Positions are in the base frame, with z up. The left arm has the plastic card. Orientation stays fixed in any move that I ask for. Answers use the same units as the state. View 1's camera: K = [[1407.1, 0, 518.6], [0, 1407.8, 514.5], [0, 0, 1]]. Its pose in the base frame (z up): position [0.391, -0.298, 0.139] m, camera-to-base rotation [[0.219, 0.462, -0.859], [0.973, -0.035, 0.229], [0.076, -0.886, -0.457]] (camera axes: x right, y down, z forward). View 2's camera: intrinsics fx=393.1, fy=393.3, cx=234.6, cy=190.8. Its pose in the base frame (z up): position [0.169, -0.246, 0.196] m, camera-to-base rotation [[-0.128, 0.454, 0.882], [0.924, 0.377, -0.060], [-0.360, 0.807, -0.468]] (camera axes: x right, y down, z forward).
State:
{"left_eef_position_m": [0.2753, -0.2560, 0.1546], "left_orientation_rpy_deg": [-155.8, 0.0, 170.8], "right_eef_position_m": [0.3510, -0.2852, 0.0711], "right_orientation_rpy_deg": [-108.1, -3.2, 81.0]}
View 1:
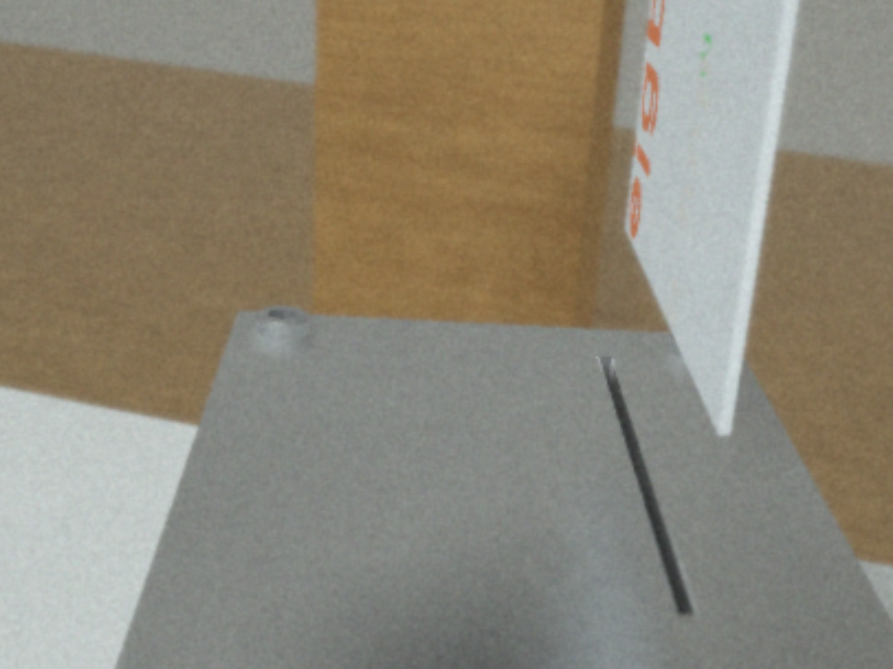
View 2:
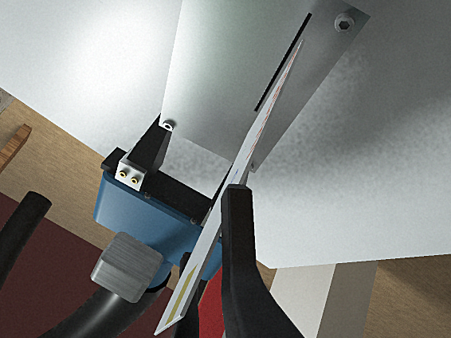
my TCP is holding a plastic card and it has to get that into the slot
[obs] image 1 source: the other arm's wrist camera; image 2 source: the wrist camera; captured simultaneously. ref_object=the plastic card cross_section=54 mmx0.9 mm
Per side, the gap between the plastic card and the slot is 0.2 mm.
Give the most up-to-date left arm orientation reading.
[-155.8, 0.0, 170.8]
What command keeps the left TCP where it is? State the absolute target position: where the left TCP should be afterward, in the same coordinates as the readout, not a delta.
[0.2753, -0.2560, 0.1546]
